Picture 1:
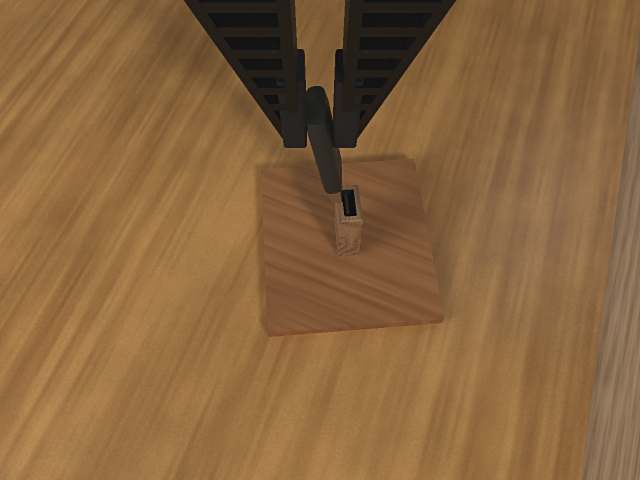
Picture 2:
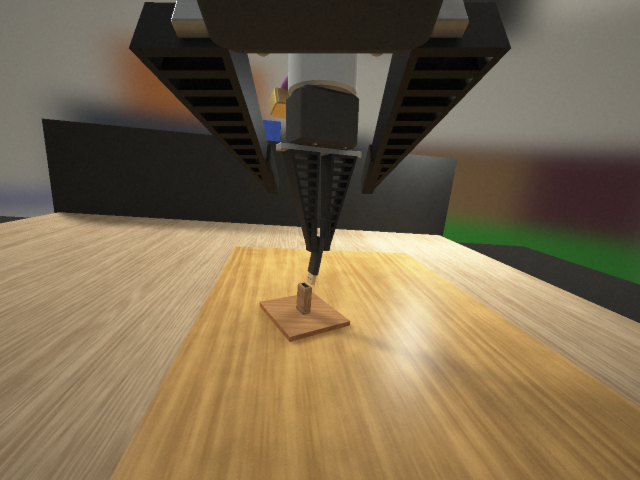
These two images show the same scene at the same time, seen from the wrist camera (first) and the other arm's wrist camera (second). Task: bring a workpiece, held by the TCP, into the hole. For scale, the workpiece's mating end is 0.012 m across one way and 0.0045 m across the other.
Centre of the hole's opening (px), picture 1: (349, 202)
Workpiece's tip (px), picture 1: (336, 190)
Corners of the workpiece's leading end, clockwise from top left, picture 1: (331, 177), (342, 176), (342, 202), (331, 203)
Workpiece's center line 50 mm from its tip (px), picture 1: (317, 112)
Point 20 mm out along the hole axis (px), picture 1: (351, 175)
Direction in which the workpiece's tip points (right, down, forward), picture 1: [0.16, 0.43, 0.89]
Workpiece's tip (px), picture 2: (310, 283)
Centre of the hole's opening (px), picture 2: (304, 285)
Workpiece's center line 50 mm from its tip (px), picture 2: (319, 240)
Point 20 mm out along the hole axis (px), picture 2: (306, 268)
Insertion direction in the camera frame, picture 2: [-0.08, 0.97, 0.23]
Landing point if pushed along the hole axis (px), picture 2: (310, 286)
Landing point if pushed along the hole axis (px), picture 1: (336, 194)
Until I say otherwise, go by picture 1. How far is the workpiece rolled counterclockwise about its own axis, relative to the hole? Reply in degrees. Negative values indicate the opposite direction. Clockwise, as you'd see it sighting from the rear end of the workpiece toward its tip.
-5
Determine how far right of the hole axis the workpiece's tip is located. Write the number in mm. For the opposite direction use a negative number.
-5.1
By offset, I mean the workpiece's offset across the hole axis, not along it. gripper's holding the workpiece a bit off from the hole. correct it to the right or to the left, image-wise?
to the right
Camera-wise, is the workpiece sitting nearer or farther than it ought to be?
farther
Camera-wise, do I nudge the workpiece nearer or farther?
nearer
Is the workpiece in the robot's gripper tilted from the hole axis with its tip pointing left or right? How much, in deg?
Right, 8°
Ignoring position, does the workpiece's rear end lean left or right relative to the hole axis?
Left
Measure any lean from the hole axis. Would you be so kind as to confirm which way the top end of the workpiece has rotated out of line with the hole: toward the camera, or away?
Toward
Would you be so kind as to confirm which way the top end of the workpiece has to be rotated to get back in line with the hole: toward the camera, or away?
Away
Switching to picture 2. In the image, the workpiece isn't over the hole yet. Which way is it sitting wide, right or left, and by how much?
Right, 6.1 mm
